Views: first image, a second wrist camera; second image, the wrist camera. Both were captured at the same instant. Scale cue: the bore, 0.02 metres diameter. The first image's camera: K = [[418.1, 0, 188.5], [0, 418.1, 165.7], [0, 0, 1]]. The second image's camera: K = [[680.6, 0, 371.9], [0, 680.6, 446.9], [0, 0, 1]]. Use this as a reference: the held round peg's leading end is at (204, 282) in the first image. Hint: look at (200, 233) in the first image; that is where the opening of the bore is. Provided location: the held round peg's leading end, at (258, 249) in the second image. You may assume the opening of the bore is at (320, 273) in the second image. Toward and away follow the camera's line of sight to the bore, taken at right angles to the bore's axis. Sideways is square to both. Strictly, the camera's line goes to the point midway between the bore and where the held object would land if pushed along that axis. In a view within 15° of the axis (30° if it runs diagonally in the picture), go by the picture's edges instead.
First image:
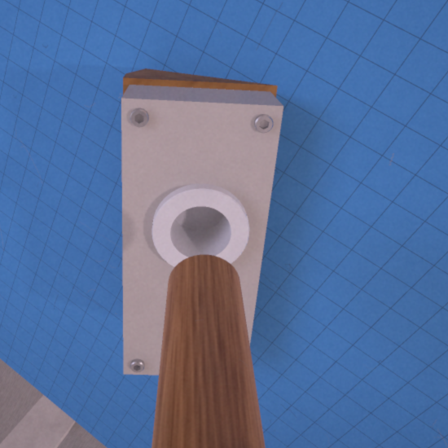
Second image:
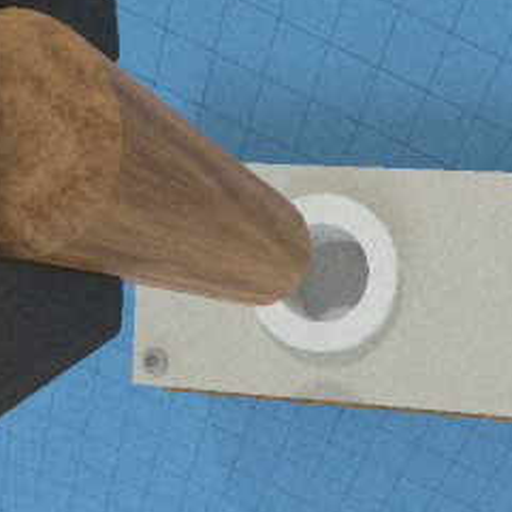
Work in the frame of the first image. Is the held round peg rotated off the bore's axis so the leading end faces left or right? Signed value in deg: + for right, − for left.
2
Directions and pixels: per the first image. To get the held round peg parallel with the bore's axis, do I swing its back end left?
No
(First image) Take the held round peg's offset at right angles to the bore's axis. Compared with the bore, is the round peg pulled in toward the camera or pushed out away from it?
Pulled in
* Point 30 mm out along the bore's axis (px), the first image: (205, 293)
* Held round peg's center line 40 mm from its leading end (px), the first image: (207, 431)
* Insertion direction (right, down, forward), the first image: [-0.01, -0.38, 0.93]
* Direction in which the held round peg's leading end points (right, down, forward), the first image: [0.02, -0.38, 0.93]
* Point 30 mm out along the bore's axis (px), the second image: (277, 246)
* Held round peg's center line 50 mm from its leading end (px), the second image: (82, 169)
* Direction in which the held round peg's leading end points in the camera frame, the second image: [0.16, -0.14, 0.98]
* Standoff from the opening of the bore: 29.6 mm
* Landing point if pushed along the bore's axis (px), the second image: (304, 275)
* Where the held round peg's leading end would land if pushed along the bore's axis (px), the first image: (199, 224)
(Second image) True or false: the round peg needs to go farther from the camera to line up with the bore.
False
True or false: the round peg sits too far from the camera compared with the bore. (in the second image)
True
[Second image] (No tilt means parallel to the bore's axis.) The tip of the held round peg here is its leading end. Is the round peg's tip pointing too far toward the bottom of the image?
No
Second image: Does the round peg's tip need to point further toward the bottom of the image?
Yes
